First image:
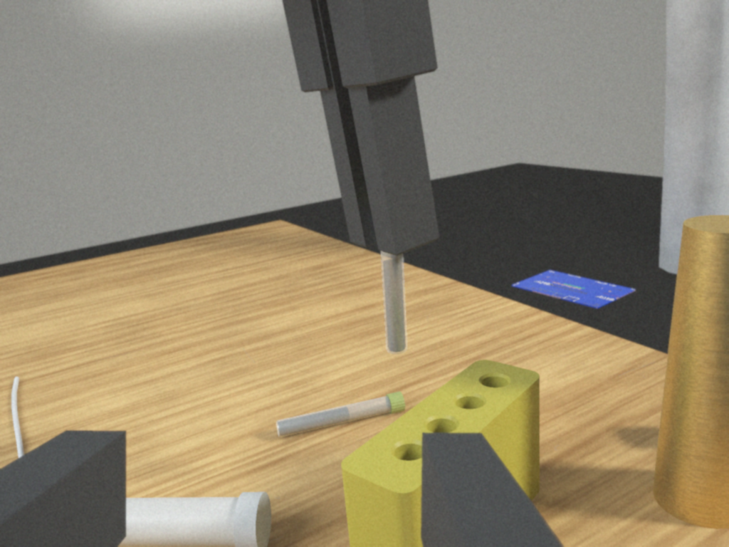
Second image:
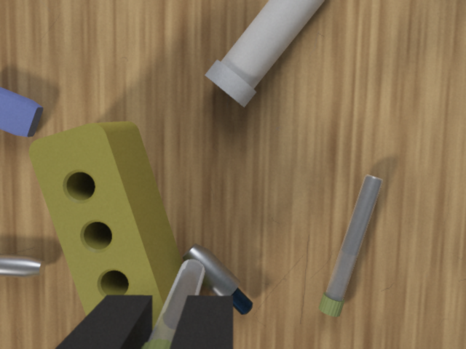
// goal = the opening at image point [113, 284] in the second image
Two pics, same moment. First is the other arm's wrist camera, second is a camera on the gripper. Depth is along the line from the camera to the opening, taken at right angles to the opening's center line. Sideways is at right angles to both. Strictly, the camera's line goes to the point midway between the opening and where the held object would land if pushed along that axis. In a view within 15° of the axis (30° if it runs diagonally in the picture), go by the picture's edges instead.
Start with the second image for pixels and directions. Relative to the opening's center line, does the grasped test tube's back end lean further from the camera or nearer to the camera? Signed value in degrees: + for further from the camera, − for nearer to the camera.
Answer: 1
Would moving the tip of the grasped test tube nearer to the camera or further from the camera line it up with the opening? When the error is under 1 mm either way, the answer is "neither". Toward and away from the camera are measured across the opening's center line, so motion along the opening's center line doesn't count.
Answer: Further
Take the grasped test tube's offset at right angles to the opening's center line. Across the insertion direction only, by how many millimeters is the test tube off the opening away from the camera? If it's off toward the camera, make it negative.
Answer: -27.0 mm
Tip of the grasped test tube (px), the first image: [396, 350]
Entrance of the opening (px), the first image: [469, 400]
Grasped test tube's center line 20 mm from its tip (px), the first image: [394, 307]
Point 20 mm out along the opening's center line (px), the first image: [468, 356]
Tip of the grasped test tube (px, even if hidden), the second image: [192, 270]
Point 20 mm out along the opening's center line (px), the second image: [99, 303]
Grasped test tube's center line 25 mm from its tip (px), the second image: [183, 296]
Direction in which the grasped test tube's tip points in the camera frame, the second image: [0.03, -0.14, 0.99]
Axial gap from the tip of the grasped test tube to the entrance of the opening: 15.0 mm
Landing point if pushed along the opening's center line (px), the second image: [196, 258]
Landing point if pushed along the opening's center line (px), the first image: [399, 381]
